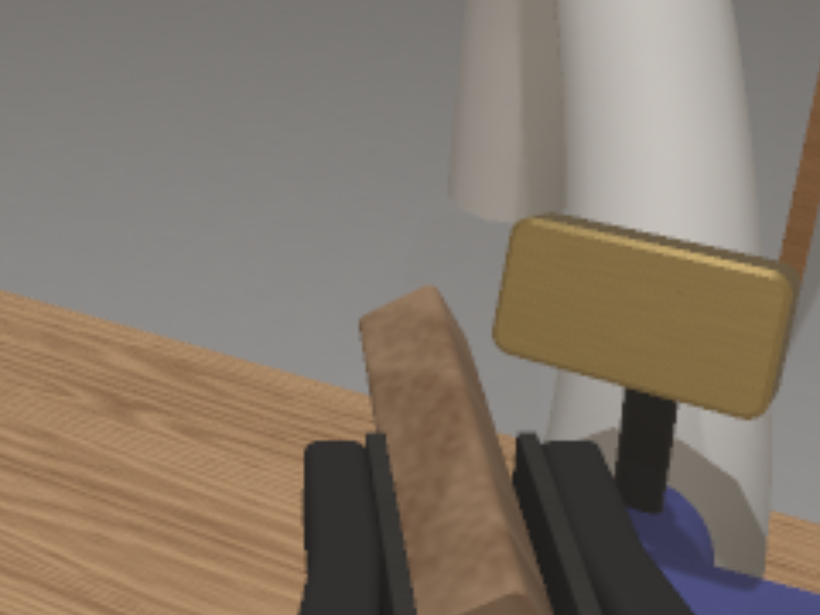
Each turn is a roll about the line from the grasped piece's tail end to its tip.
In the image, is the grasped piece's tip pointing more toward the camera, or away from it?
away
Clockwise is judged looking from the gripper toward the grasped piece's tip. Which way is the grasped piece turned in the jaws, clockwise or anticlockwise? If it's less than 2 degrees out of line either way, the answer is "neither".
anticlockwise
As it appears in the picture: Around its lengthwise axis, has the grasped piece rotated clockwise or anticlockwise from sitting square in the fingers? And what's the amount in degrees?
29.8 degrees anticlockwise
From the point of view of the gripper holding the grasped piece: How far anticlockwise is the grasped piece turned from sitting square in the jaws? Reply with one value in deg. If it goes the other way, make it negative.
+29.8
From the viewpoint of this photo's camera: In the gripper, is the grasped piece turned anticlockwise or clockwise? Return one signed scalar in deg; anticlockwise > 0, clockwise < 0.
+29.8
